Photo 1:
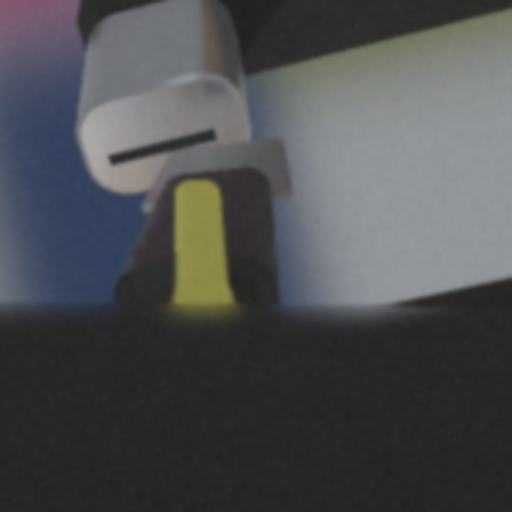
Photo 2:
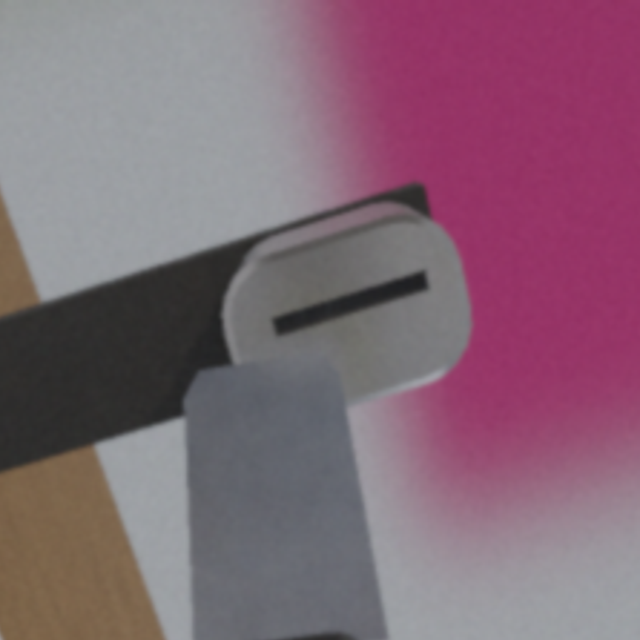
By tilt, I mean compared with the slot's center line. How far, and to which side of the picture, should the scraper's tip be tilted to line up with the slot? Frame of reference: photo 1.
3° to the left
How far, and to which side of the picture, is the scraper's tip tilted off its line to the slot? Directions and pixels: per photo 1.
3° to the right
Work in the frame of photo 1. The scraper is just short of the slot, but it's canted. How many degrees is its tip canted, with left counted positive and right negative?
-3°
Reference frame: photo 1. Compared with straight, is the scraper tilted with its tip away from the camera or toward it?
It's tilted with its tip away from the camera.
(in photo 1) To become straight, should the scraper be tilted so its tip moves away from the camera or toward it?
It should be tilted so its tip moves toward the camera.
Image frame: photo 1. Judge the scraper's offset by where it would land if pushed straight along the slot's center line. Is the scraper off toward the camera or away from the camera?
toward the camera
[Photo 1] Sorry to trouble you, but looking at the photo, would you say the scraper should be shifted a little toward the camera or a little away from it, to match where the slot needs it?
away
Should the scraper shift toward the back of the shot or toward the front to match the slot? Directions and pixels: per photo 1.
Toward the back
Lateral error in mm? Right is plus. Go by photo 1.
14.0 mm
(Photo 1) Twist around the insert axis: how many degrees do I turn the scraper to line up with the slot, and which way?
8°, counterclockwise
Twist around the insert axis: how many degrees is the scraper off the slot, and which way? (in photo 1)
8°, clockwise
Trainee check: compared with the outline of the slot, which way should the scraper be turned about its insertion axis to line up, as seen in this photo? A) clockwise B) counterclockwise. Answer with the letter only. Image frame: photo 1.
B
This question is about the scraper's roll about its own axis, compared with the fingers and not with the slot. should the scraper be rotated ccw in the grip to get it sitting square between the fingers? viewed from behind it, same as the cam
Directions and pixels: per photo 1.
no
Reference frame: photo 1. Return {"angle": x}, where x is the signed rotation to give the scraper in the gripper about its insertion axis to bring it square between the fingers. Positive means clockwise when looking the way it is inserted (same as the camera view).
{"angle": 9}
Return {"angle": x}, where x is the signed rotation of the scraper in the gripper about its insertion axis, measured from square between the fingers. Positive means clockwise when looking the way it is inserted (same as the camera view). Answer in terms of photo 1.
{"angle": -9}
